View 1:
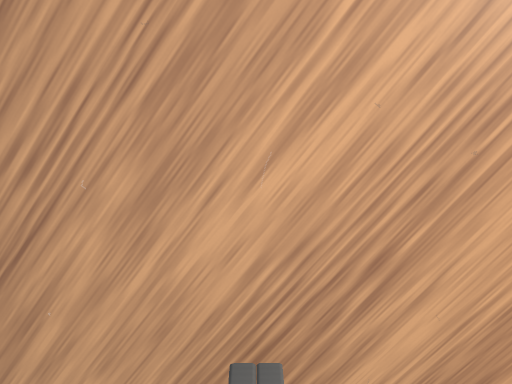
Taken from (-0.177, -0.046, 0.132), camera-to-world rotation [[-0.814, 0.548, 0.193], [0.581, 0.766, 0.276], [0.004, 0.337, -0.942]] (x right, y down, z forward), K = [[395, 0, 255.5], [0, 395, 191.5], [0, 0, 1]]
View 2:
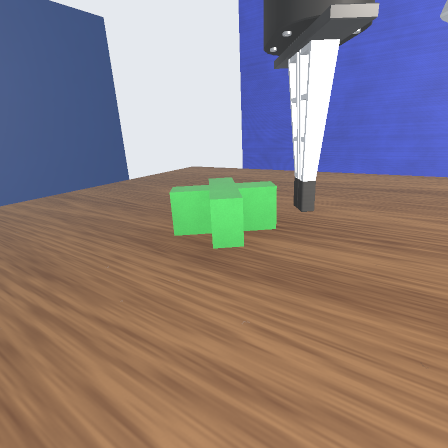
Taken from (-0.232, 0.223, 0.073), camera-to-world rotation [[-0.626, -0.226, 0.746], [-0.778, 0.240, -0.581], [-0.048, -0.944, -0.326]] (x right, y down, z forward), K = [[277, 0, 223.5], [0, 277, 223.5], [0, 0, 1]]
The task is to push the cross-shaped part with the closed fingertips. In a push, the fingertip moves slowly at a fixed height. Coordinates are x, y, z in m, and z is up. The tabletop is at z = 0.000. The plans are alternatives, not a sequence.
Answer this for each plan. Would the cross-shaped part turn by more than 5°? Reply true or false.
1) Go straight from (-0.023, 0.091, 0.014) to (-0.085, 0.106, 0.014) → true
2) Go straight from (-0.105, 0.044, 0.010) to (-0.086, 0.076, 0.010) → false
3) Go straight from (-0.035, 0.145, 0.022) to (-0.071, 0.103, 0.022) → false
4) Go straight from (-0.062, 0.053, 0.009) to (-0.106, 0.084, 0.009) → true
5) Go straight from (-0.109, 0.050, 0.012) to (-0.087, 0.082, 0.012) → false
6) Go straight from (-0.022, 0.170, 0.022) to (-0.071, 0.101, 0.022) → false
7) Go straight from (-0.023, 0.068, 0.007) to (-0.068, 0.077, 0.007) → true
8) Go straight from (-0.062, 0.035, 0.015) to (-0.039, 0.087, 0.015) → true
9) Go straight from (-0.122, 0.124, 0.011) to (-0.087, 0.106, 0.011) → false
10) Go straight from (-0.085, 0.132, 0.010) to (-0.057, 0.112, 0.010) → true
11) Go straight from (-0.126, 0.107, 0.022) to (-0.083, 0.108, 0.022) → true
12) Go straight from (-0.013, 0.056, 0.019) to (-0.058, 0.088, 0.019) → false
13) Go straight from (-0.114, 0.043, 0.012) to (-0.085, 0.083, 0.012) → false
